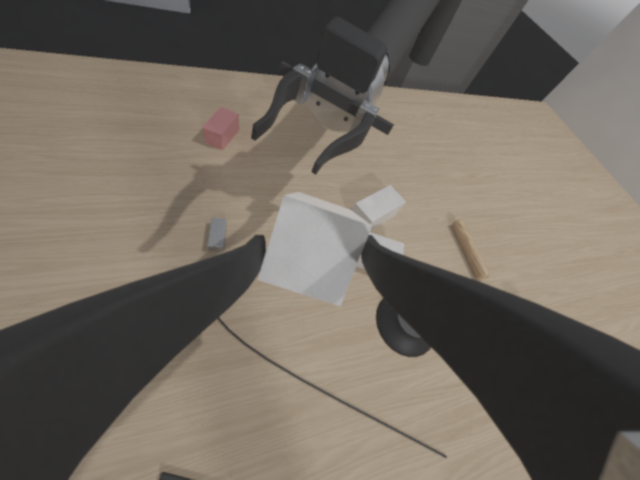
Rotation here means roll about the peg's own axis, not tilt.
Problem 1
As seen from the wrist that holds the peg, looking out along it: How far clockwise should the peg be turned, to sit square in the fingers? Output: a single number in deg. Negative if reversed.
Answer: -19

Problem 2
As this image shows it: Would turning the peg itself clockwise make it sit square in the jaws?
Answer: no

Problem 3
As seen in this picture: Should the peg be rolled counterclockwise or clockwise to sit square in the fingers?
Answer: counterclockwise
